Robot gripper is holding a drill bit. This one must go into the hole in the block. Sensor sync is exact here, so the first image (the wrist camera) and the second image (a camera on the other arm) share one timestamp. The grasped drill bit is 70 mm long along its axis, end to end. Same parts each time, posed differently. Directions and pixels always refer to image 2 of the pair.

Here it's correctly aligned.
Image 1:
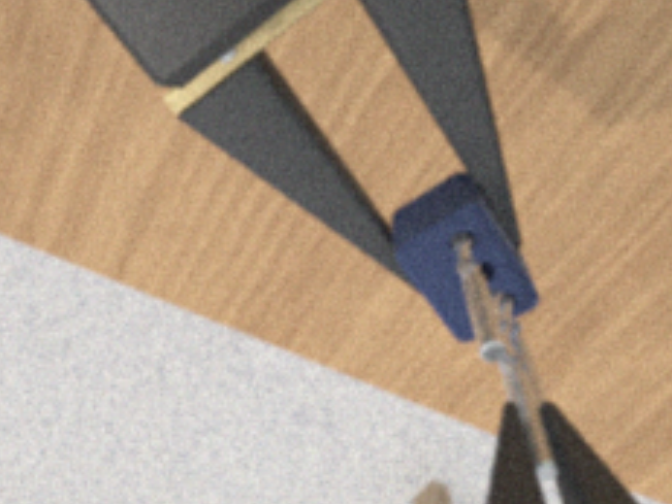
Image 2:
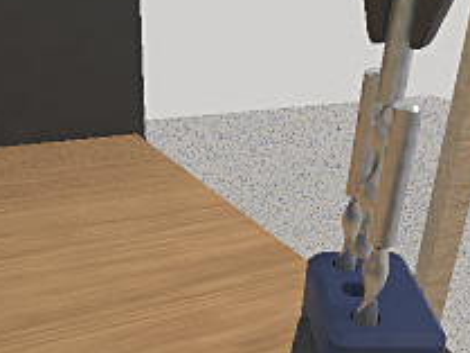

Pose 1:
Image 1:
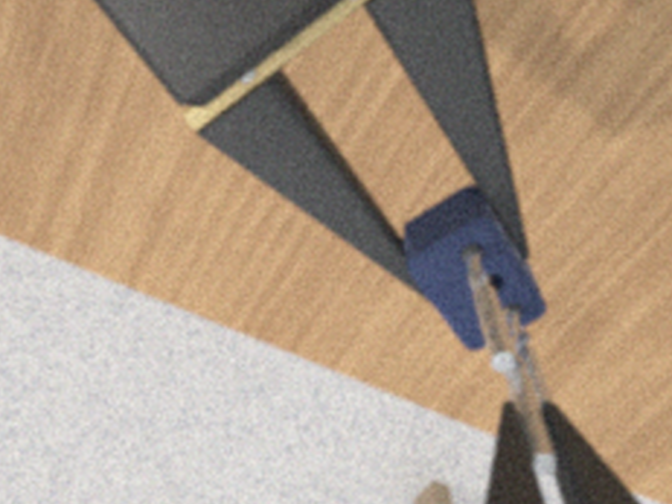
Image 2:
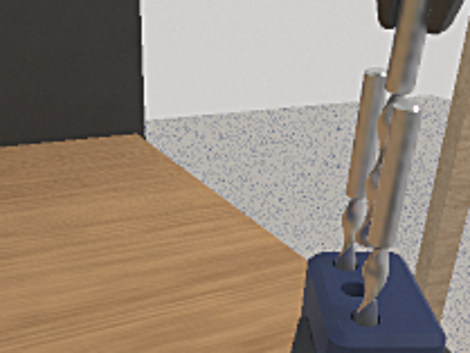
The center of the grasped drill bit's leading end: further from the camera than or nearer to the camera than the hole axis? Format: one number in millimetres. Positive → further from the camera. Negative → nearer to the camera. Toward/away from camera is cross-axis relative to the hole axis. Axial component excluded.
-1.6
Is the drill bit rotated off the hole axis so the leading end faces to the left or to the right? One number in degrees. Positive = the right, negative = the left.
-1
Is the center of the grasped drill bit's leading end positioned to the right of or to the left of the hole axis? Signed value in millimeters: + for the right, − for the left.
0.7

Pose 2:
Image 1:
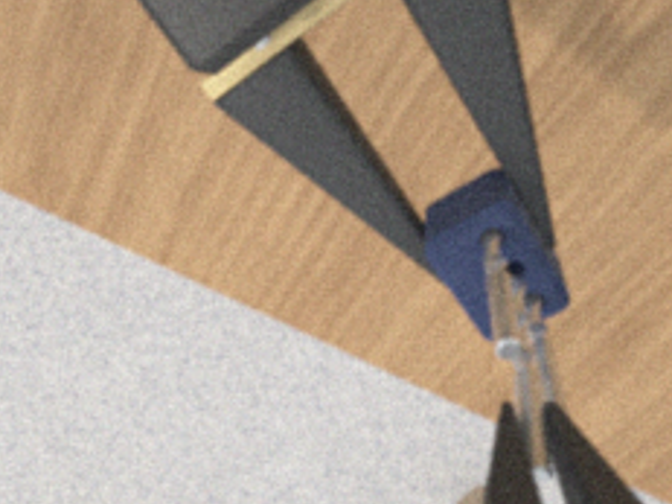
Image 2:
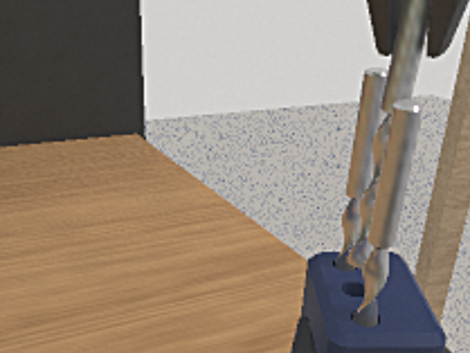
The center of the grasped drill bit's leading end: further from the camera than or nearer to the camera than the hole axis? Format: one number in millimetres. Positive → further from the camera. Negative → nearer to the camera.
-1.5
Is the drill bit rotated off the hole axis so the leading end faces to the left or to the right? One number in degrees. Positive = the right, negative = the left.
-2
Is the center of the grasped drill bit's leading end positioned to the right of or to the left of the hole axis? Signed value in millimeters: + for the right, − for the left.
-0.3

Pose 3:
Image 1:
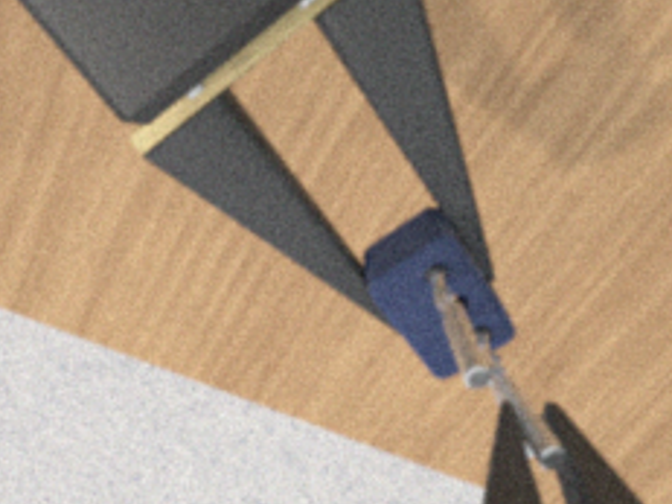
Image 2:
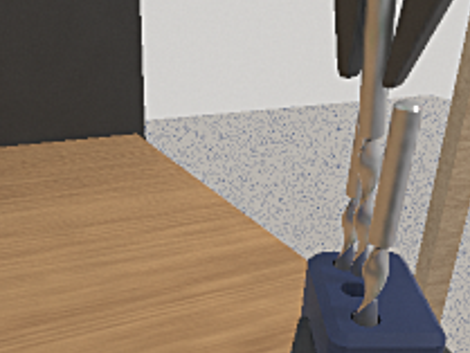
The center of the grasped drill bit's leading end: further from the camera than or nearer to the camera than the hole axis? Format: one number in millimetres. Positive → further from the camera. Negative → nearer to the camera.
3.1
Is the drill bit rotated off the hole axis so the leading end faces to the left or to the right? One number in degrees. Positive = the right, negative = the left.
5
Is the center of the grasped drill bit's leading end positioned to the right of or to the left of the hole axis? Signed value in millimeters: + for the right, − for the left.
0.9

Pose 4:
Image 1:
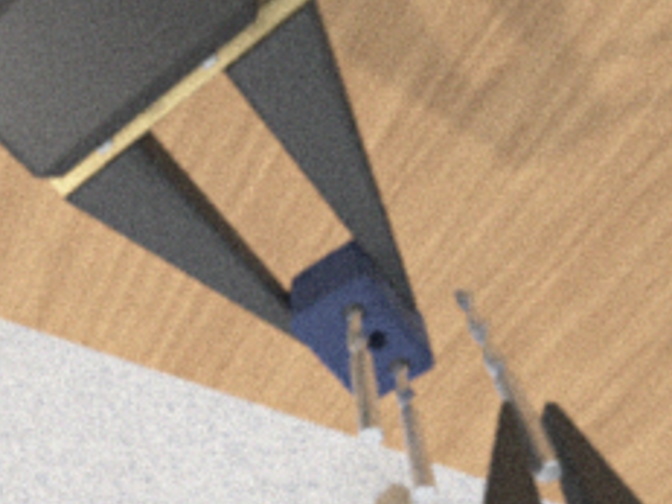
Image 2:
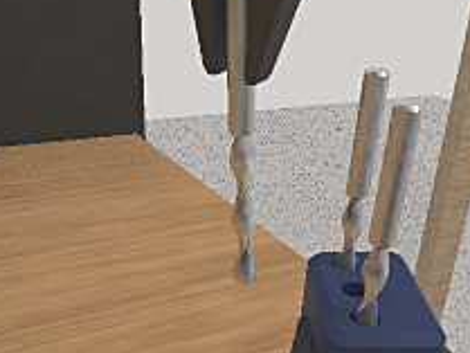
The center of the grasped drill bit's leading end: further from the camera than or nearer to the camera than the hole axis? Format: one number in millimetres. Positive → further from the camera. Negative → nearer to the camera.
-7.4
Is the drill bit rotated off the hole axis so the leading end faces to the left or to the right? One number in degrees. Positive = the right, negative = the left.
3
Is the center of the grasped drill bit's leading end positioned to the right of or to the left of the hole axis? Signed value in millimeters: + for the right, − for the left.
-28.7
